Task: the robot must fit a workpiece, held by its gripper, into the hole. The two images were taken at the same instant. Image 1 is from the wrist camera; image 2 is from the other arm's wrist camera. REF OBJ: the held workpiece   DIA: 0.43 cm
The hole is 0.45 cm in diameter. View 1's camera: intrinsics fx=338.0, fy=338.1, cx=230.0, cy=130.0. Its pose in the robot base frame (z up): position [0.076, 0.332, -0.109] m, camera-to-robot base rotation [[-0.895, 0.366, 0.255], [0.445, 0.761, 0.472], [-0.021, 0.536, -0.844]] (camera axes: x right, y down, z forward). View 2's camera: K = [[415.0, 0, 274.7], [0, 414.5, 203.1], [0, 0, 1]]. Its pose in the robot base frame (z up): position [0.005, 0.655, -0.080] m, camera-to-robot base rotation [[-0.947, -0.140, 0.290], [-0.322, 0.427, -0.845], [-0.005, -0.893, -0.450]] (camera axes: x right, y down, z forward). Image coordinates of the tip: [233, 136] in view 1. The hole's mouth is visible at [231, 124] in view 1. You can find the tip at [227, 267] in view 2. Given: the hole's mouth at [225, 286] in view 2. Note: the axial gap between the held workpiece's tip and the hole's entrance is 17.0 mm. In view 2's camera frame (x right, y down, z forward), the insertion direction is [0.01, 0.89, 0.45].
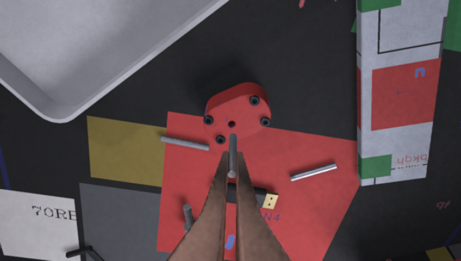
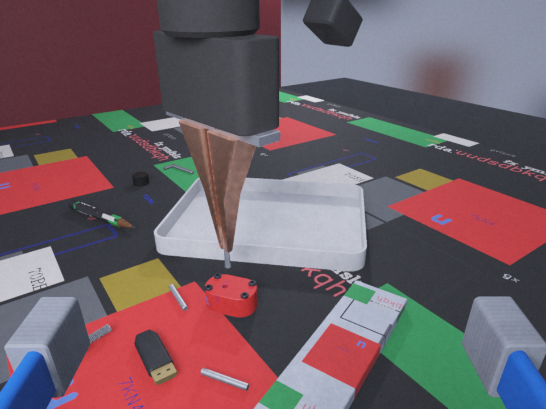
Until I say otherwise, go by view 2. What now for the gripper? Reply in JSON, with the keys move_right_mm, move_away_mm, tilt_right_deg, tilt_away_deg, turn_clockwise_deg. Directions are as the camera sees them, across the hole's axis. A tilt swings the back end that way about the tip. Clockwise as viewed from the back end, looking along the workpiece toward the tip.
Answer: {"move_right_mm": -2.9, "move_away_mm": -0.8, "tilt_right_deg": 0, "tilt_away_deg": 0, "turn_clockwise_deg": 0}
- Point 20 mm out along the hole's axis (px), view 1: [231, 143]
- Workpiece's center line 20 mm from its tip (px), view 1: [232, 158]
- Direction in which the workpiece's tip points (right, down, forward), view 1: [0.02, -0.54, 0.84]
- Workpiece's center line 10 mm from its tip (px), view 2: [227, 255]
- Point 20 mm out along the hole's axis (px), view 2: [223, 264]
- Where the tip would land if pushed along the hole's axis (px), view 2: [229, 285]
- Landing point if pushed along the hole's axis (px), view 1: [233, 120]

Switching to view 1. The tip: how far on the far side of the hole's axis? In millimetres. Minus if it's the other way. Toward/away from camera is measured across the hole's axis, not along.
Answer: -2.8

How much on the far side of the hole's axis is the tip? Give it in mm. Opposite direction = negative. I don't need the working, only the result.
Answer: -2.8
